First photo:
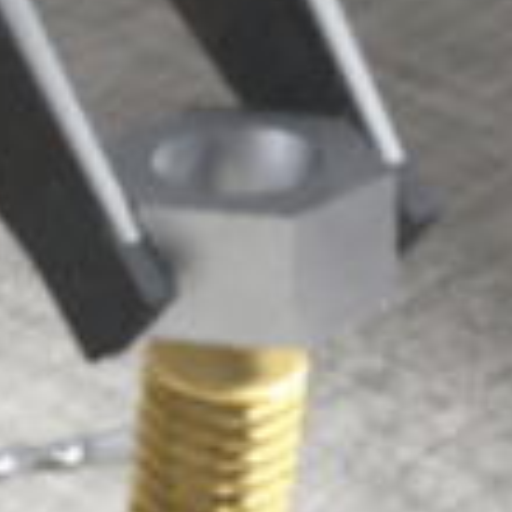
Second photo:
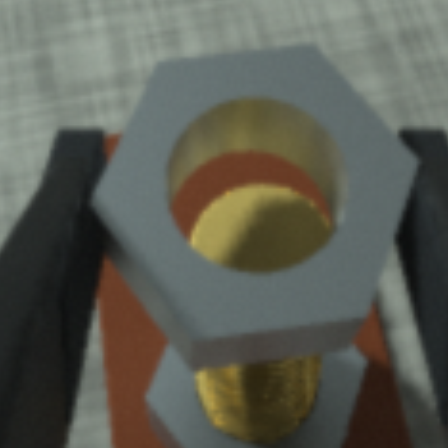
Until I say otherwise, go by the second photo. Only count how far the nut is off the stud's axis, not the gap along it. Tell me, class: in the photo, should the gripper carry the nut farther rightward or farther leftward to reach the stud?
It should carry it farther rightward.

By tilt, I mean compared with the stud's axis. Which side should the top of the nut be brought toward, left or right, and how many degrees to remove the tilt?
Left, 2°

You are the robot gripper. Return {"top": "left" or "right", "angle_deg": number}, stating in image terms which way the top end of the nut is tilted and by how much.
{"top": "right", "angle_deg": 2}

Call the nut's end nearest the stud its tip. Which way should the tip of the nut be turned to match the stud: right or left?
Right

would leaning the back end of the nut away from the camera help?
yes

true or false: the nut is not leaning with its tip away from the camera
false
